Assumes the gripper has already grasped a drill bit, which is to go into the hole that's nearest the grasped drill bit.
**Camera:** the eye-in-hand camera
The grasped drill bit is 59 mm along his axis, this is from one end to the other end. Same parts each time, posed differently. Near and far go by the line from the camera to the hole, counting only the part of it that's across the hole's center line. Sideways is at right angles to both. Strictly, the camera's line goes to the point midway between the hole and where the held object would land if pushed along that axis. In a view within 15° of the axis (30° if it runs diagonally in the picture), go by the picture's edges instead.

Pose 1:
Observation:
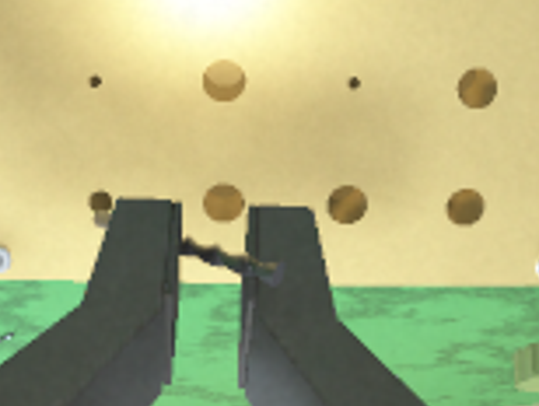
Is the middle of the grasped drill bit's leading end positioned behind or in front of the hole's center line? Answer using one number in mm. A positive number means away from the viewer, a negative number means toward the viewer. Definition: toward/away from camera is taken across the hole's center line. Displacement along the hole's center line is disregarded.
-1.8
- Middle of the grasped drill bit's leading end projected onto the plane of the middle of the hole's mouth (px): [109, 197]
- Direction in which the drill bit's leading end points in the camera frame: [-0.43, -0.15, 0.89]
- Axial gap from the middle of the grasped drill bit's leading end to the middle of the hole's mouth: 11.9 mm

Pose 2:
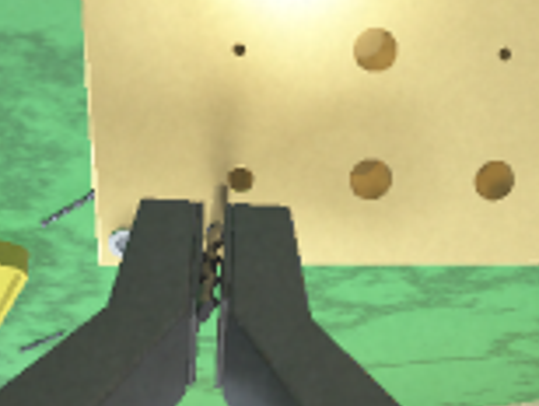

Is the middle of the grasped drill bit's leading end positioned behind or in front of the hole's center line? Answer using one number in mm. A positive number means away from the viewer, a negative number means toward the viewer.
2.3
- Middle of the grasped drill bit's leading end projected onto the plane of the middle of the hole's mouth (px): [221, 191]
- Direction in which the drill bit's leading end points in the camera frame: [0.08, -0.31, 0.95]
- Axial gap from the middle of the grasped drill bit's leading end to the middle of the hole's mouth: 0.3 mm

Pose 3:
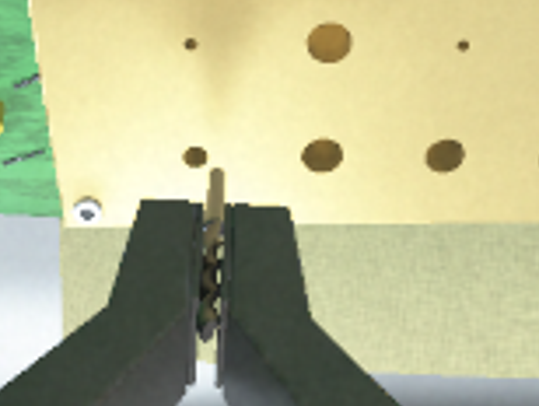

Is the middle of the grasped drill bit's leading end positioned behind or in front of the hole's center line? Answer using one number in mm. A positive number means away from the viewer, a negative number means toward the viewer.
-0.7
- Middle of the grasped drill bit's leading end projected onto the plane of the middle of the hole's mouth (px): [217, 154]
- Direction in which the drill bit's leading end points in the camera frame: [0.06, -0.40, 0.91]
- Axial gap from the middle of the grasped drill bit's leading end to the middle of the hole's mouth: 6.3 mm

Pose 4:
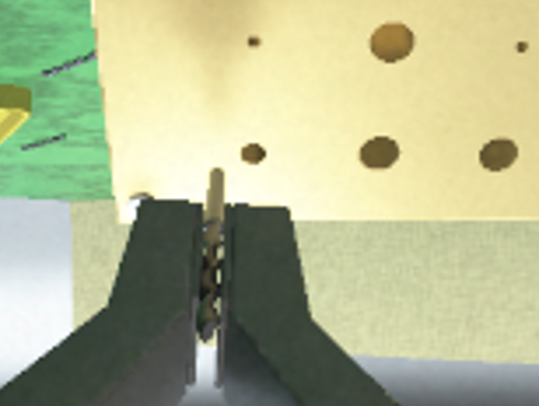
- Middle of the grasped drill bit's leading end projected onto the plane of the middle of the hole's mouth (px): [217, 154]
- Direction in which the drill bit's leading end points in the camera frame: [0.06, -0.40, 0.91]
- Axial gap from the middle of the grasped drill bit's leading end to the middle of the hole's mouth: 6.3 mm

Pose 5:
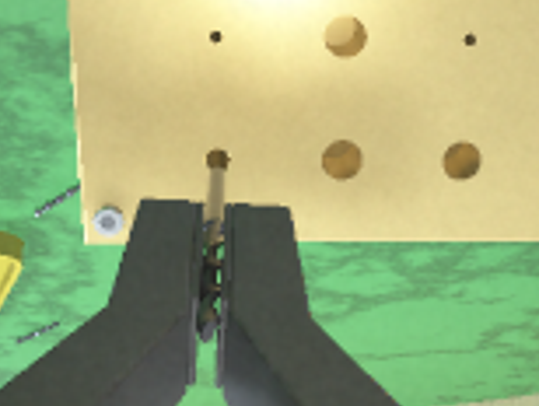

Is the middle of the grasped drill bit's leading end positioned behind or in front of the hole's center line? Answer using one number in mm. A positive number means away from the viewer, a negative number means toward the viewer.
0.0
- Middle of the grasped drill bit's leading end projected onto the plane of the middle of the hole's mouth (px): [218, 160]
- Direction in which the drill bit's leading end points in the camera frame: [0.06, -0.40, 0.91]
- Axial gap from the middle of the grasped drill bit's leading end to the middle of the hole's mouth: 8.8 mm

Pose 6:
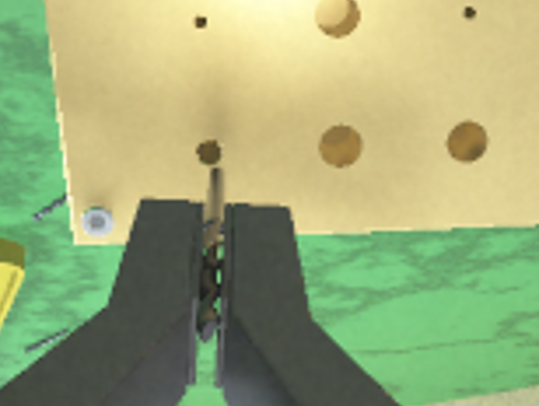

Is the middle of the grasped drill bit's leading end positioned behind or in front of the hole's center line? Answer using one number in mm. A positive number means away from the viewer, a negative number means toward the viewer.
3.7
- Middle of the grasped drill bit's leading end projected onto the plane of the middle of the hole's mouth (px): [217, 172]
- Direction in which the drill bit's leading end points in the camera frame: [0.06, -0.40, 0.91]
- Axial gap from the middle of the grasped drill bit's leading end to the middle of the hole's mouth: 1.4 mm

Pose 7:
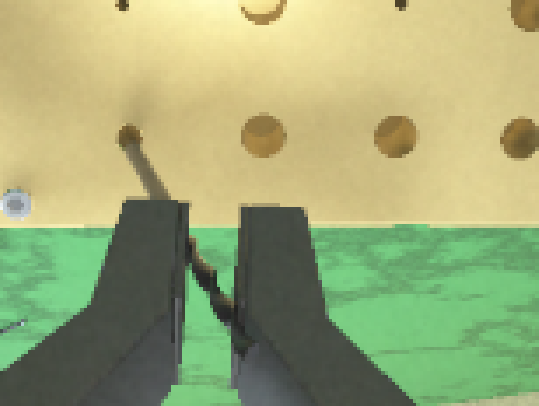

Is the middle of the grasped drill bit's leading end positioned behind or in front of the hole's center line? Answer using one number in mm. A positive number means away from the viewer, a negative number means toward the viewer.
1.3
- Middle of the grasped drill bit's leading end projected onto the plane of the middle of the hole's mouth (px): [133, 146]
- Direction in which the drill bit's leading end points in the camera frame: [-0.28, -0.52, 0.80]
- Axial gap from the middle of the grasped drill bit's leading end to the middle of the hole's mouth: 1.7 mm

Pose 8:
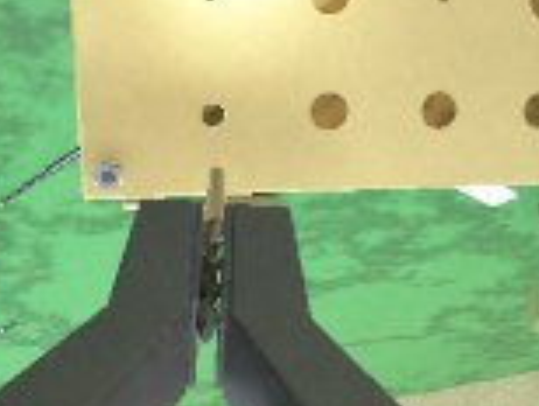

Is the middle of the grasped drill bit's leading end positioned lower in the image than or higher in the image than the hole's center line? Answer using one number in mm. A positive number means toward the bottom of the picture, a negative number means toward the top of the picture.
7.0
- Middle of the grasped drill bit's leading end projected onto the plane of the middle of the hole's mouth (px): [209, 147]
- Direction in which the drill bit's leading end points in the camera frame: [0.06, -0.40, 0.91]

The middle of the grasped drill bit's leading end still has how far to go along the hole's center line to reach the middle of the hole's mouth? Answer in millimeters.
Unclear from nearly end-on: roughly 17 to 34 mm. A side view would settle it.
